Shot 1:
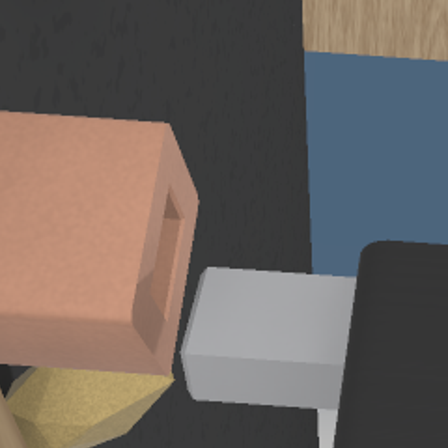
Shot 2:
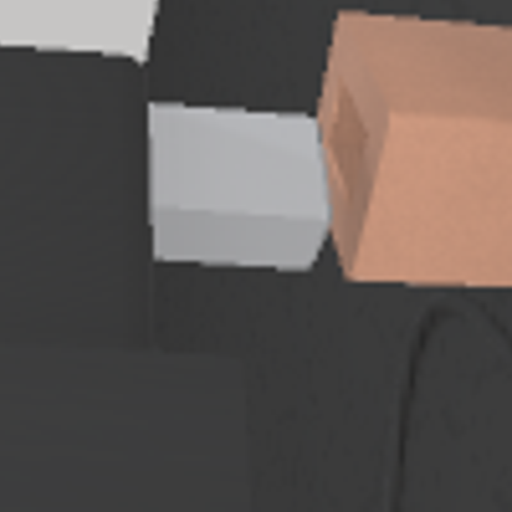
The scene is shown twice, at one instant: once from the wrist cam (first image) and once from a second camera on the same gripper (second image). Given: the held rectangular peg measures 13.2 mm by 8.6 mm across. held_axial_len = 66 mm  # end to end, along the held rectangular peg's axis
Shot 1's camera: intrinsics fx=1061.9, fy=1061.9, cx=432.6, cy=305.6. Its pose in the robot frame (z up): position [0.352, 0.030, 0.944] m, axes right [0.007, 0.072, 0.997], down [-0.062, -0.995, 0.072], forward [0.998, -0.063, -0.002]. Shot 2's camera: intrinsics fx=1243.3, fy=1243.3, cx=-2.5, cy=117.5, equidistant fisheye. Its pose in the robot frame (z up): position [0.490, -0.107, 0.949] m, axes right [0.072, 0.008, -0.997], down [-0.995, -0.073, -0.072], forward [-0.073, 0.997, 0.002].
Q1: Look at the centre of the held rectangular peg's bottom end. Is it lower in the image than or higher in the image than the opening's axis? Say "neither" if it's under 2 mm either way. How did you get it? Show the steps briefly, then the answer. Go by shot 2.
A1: Tip at (318, 193), opening at (344, 140)
Gap along the axis ≈ 4.8 mm
Pushed straight in, it lands at (362, 196)
Its miss has a component of 54.2 px down in the image
Scale that way ≈ 9.39 px/mm
Offset = 54.2 / 9.39 = 5.8 mm
So: Lower
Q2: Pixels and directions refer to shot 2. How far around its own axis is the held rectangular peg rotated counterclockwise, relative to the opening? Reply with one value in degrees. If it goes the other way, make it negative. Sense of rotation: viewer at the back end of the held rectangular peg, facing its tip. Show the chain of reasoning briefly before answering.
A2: Across its tip, its midline runs from (312, 149) to (324, 239)
Matched to the opening, that would run from (308, 163) to (328, 225)
So it's rolled about 20° clockwise
So: -20
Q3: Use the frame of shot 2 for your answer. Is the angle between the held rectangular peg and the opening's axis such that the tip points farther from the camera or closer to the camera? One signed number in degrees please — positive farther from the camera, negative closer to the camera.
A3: 0
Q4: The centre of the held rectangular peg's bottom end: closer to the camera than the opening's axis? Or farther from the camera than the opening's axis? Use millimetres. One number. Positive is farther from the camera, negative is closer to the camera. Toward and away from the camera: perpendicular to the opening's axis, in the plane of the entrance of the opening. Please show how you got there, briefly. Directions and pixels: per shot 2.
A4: Shot 2: tip at (318, 193), opening at (344, 140)
Shot 1: tip at (194, 332), opening at (168, 253)
Let g be the gap along the axis, d the offset away from shot 2's camera, and s the offset downward in shot 2
s ≈ 5.8 mm
In shot 2 it looks 2.3 mm out along the axis: 0.96 g + 0.27 d - 0.01 s = 2.3
In shot 1 it looks 9.0 mm across the axis (down is positive): -0.99 d + 0.12 s = 9.0
Solving: g = 4.8 mm, d = -8.4 mm
So: -8.4
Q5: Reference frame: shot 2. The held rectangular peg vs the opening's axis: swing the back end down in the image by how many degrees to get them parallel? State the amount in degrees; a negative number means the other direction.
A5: 0
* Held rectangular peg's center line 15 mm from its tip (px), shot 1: (322, 341)
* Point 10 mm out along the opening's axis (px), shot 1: (250, 259)
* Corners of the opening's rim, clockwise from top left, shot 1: (169, 187), (184, 219), (167, 318), (151, 291)
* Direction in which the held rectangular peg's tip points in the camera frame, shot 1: [-1.00, -0.07, -0.01]
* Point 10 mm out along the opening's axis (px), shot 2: (257, 134)
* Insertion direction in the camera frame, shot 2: [1.00, 0.07, 0.00]
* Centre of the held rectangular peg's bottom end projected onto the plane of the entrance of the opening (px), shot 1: (153, 329)
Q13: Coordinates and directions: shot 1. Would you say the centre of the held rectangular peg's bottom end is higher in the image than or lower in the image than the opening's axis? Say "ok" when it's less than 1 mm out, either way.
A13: Lower
